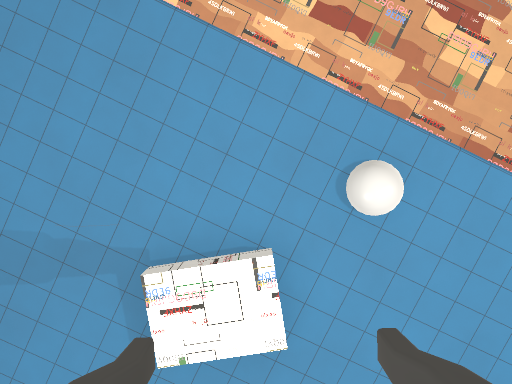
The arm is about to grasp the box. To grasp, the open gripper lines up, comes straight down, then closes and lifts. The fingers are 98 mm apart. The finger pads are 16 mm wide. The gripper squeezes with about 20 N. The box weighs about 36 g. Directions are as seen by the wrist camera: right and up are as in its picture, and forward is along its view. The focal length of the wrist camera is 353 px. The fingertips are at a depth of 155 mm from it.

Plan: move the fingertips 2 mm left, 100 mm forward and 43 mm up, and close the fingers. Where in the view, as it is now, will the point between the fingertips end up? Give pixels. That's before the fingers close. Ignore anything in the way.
(258, 228)

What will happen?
The fingers miss it, and close on air.

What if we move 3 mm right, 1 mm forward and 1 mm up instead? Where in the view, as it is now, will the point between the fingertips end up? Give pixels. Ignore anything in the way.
(272, 346)

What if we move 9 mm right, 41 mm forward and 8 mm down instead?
(280, 331)

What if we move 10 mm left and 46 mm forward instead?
(246, 314)

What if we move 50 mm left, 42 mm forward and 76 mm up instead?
(174, 180)
